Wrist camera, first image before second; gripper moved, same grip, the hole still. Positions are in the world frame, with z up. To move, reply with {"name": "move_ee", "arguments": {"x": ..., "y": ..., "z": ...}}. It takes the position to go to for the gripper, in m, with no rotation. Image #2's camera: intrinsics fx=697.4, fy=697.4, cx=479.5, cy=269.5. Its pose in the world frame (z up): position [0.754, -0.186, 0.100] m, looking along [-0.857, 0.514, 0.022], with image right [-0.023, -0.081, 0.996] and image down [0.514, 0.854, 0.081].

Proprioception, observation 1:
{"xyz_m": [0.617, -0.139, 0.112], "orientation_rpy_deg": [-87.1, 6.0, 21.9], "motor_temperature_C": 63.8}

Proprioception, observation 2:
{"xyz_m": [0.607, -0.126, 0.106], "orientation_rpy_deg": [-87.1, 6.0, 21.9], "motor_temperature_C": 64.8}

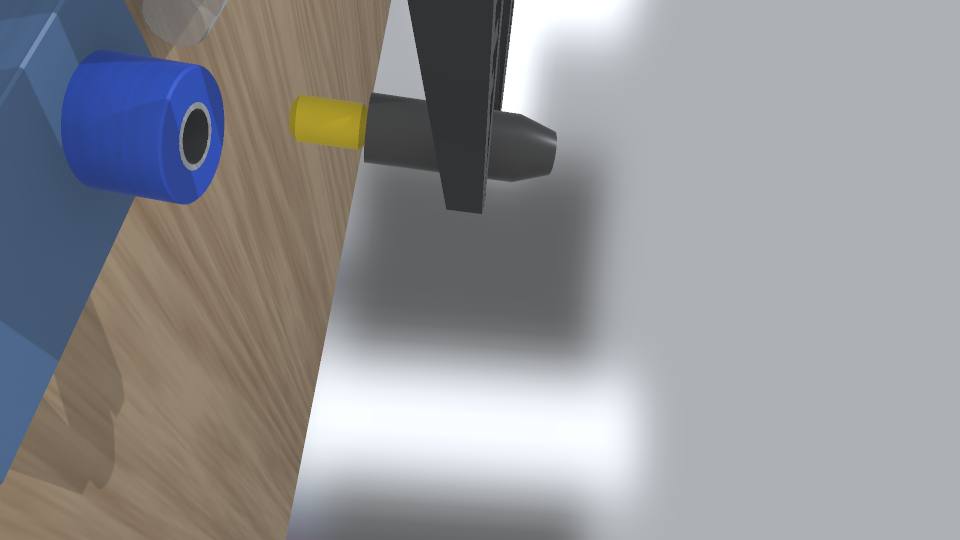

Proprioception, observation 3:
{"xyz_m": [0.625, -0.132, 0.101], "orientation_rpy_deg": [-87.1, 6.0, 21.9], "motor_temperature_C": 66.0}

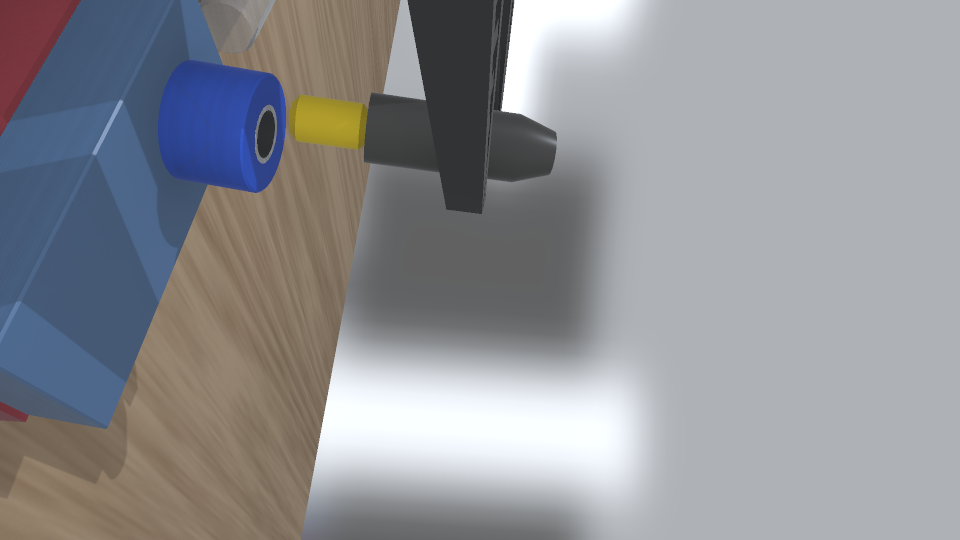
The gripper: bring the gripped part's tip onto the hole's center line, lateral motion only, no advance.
{"name": "move_ee", "arguments": {"x": 0.625, "y": -0.128, "z": 0.101}}
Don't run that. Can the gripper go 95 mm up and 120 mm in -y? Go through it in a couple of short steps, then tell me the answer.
Now at [0.625, -0.132, 0.101]
Move by [0.000, -0.120, 0.095]
x: 0.625 + 0.000 = 0.625
y: -0.132 - 0.120 = -0.252
z: 0.101 + 0.095 = 0.196
=> {"name": "move_ee", "arguments": {"x": 0.625, "y": -0.252, "z": 0.196}}
